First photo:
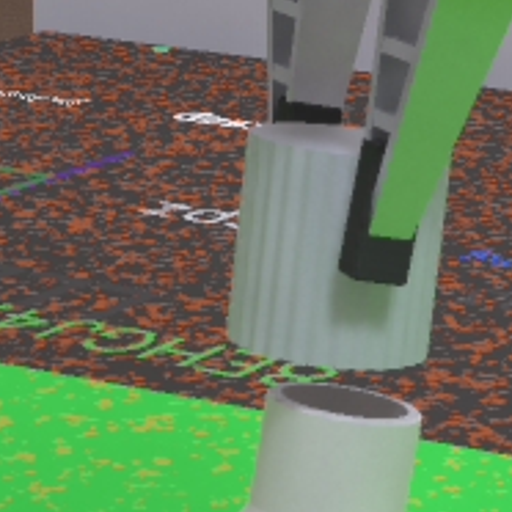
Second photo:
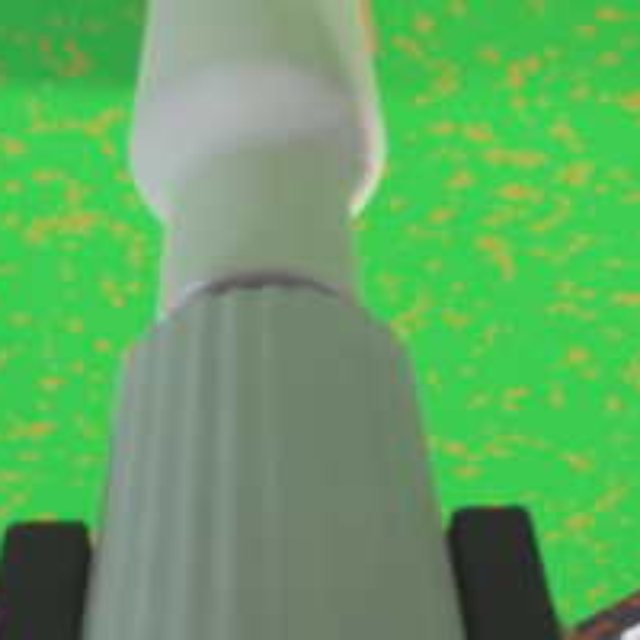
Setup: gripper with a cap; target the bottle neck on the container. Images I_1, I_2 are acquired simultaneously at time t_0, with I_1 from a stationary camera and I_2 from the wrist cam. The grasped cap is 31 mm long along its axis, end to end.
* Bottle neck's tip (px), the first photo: [344, 401]
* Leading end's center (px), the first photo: [326, 344]
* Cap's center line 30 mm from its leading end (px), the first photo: [349, 145]
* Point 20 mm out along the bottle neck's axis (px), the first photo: [367, 270]
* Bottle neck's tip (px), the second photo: [261, 340]
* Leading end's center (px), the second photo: [266, 390]
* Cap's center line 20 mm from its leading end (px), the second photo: [272, 628]
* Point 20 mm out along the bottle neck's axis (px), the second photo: [265, 546]
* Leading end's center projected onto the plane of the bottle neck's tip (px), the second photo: [265, 315]
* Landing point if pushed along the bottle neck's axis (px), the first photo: [317, 398]

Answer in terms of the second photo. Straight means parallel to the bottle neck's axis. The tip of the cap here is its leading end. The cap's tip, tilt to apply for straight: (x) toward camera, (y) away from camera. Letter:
x

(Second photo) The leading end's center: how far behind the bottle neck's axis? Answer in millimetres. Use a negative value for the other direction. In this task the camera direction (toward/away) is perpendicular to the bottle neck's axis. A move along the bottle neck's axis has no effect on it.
-4.3

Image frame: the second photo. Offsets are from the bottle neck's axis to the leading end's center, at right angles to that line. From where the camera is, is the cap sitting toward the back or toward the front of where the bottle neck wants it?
front
